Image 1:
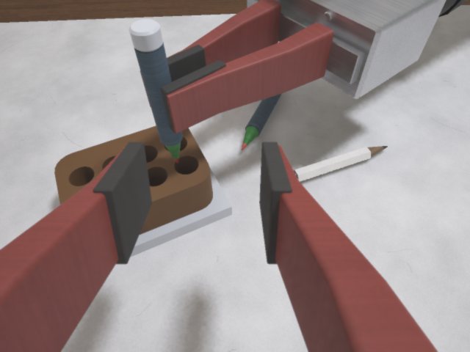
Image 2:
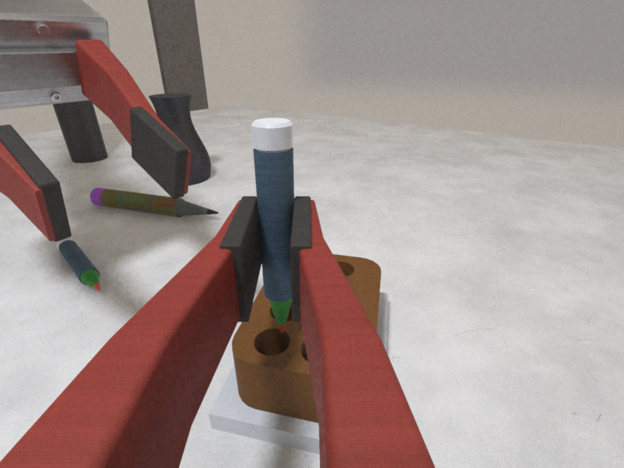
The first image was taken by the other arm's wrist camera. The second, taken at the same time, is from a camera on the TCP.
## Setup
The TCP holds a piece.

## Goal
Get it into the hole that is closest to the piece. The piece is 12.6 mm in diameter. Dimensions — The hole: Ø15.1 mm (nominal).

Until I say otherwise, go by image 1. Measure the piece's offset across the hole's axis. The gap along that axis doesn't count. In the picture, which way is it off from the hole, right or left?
left
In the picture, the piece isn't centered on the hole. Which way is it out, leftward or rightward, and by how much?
Leftward, 5.0 mm
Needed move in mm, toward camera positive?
2.1 mm
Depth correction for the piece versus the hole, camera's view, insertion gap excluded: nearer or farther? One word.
nearer
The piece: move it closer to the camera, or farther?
Closer
